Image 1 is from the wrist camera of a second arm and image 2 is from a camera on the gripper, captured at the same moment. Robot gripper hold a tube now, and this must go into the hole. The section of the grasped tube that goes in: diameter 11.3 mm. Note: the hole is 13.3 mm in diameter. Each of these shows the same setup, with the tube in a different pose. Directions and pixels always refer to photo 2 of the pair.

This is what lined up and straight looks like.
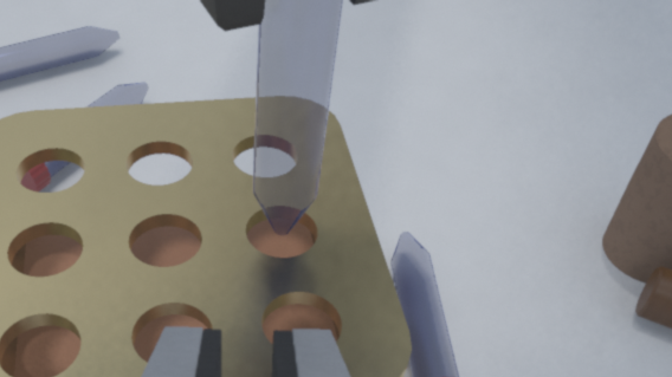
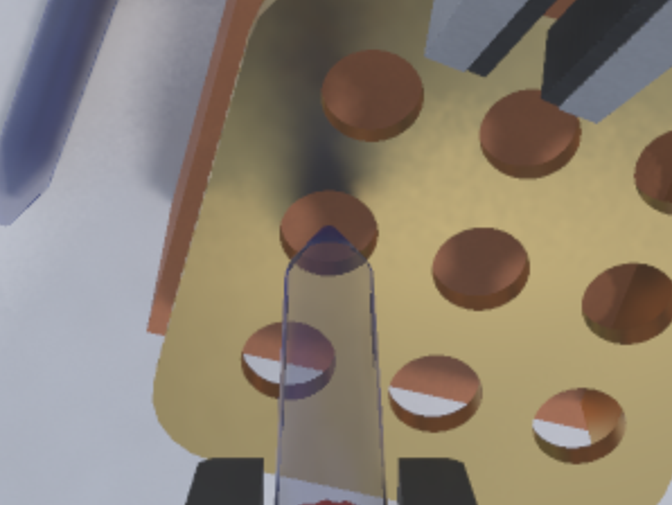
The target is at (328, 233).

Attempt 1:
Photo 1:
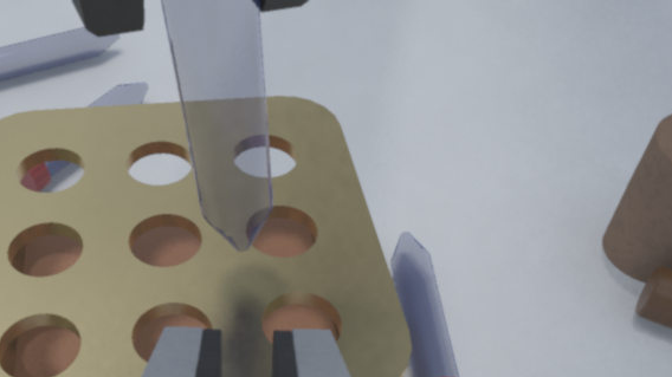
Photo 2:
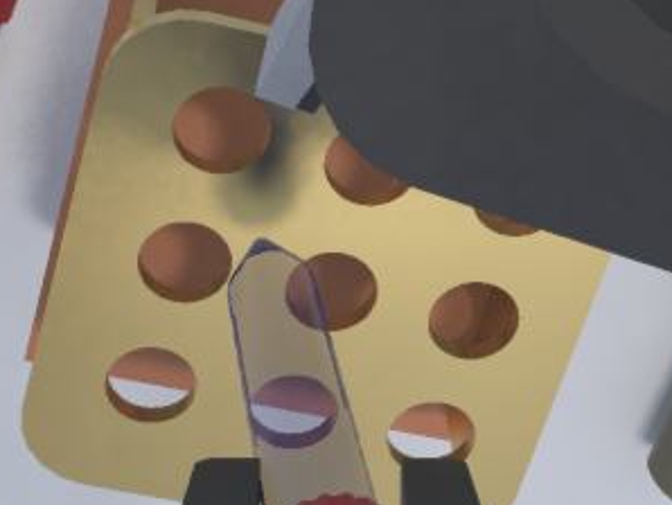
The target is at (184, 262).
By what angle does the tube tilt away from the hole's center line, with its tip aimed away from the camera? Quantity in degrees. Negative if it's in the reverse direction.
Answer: 2
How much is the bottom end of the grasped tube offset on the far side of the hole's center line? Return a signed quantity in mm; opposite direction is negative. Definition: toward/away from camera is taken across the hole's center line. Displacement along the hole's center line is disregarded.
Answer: -8

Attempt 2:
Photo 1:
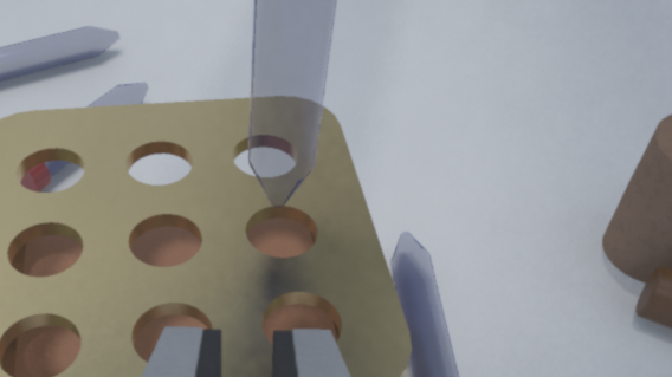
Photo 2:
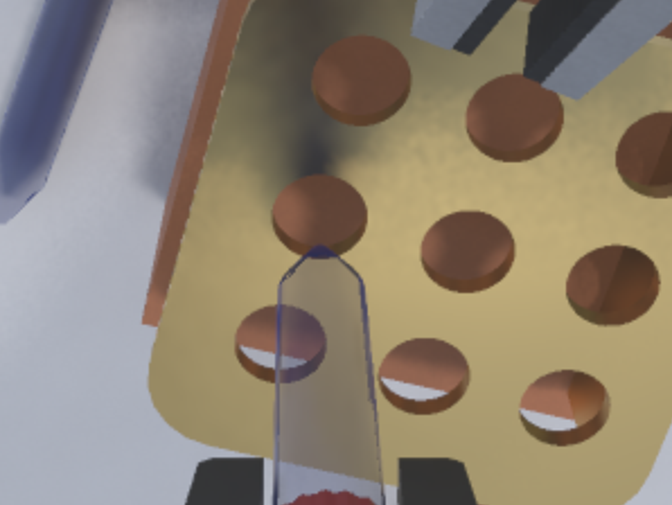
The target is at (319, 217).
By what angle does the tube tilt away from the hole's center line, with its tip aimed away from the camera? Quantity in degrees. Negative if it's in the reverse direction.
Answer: 2
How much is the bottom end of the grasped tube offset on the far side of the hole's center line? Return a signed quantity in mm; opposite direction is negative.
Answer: 2

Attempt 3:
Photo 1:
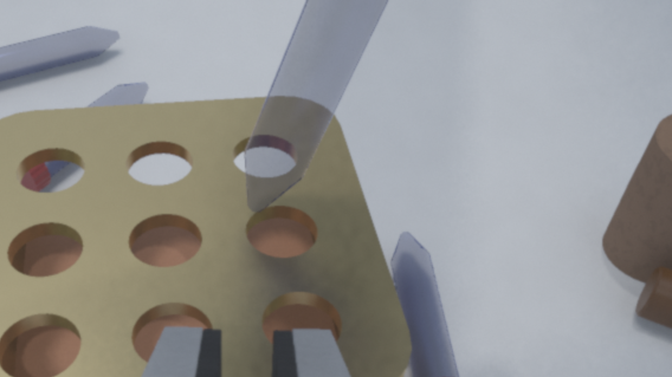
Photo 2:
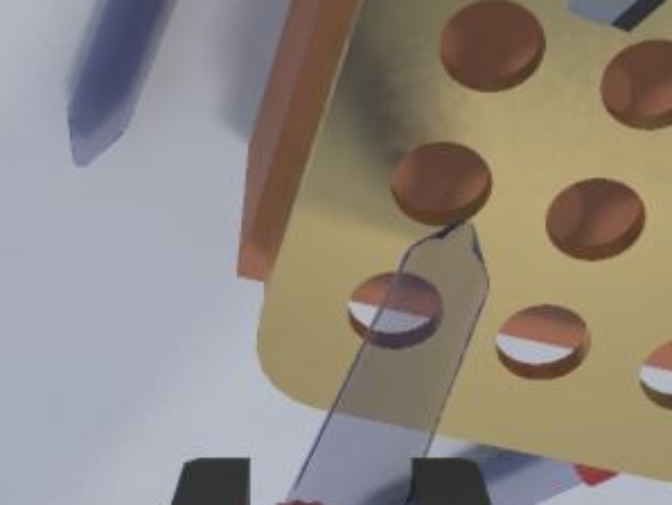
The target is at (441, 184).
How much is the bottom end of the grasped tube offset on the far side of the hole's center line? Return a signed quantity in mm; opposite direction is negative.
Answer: 6

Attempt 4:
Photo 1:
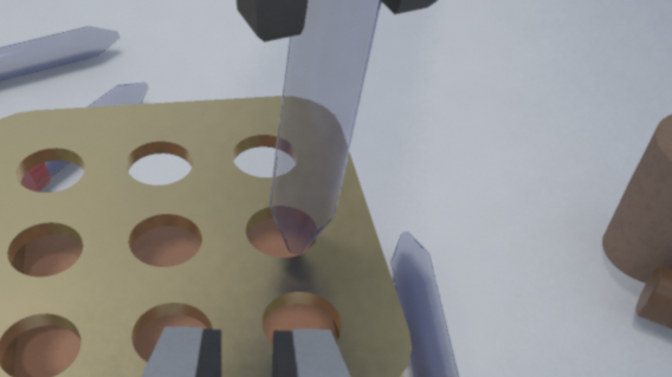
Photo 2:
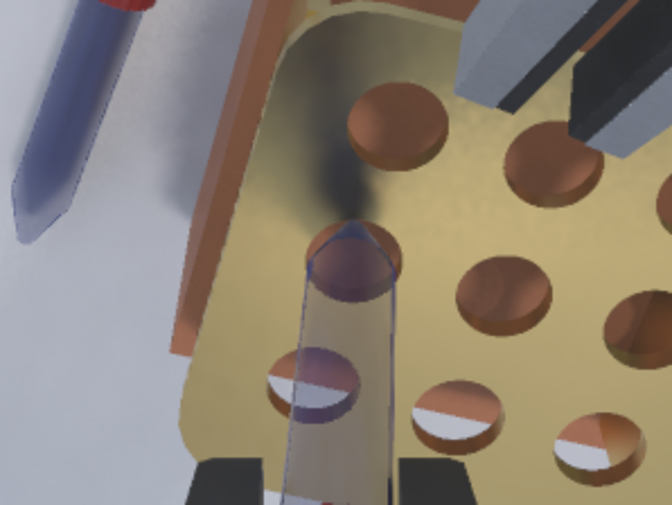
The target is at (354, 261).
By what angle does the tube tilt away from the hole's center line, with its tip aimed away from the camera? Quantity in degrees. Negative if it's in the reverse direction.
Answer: -1
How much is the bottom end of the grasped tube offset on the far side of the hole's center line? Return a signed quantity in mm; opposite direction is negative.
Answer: -6
